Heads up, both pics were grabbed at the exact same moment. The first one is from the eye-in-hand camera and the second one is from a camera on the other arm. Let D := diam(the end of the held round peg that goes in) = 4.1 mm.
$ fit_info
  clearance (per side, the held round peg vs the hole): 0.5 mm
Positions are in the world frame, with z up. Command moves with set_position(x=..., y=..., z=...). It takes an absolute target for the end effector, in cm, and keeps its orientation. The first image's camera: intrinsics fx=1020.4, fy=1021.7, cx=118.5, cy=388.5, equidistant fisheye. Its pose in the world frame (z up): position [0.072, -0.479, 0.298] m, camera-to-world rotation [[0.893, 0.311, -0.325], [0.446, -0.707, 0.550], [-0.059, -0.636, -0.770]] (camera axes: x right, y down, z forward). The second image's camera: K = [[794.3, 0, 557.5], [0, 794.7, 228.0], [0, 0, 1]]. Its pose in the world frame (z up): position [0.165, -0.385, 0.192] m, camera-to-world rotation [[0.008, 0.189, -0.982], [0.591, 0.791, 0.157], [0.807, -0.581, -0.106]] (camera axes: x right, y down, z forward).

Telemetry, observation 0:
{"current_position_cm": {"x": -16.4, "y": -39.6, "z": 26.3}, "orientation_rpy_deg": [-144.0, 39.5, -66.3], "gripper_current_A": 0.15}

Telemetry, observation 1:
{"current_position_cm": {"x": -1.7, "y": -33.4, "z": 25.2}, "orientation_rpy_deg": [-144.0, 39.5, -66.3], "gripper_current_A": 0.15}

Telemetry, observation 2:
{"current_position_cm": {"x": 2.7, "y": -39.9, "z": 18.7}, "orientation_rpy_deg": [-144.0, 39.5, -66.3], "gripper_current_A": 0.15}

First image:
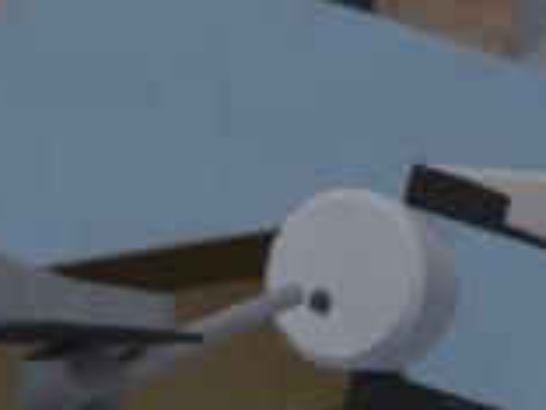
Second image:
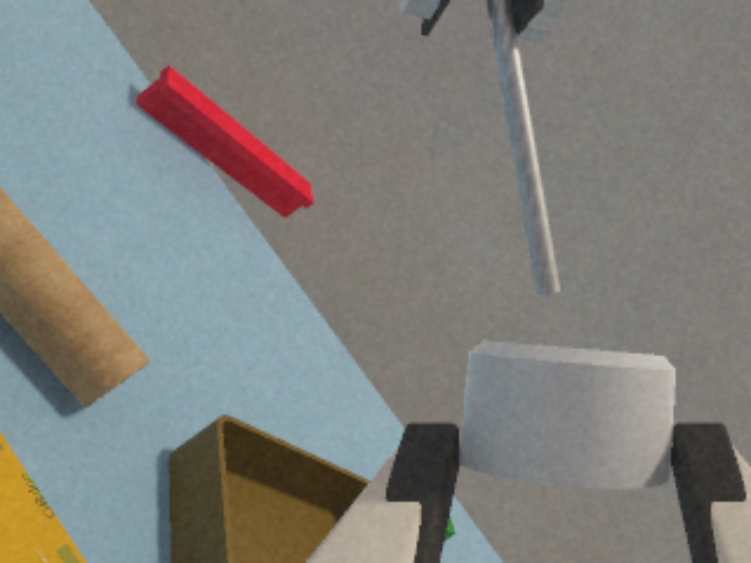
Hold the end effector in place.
set_position(x=2.7, y=-39.9, z=18.7)
